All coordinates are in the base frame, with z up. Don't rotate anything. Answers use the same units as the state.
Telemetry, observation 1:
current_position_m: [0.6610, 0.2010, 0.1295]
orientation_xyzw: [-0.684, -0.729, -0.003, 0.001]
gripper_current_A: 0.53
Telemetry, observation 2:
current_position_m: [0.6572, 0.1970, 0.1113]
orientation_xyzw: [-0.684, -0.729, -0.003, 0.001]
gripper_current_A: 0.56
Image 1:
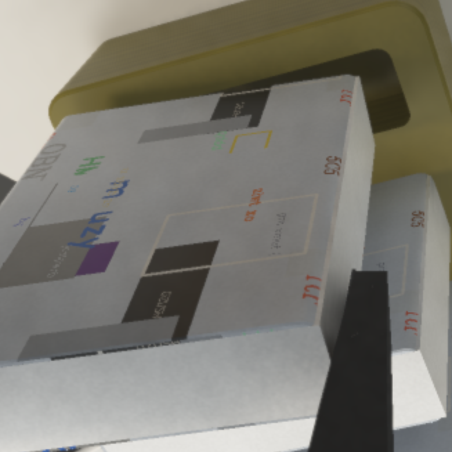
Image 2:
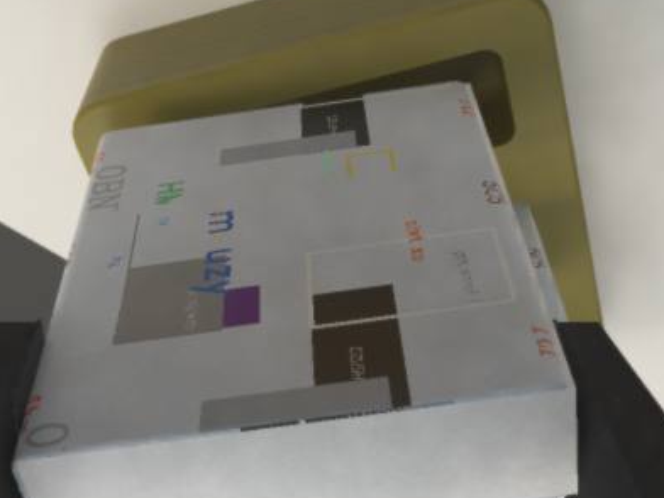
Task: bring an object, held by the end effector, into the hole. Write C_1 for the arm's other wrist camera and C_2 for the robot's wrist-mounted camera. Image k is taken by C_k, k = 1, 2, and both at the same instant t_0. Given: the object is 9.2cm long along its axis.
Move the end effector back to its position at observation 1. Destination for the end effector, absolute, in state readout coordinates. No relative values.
[0.6610, 0.2010, 0.1295]
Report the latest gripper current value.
0.56 A
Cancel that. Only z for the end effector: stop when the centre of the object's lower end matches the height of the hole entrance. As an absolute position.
[0.6572, 0.1970, 0.1037]
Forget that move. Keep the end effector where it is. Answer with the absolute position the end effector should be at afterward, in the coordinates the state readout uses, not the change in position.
[0.6572, 0.1970, 0.1113]
